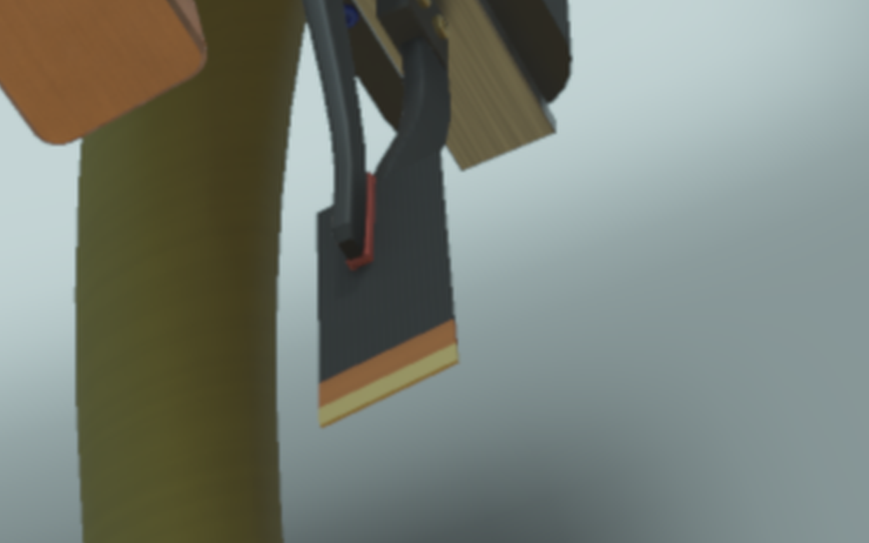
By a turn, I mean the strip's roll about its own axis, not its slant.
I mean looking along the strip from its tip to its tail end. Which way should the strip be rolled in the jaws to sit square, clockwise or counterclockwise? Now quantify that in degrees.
2.8 deg clockwise

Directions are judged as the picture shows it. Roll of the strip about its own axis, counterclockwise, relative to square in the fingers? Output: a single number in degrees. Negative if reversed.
+2.8

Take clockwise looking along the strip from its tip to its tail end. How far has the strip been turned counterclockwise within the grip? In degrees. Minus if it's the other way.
+2.8

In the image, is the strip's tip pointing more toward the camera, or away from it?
toward
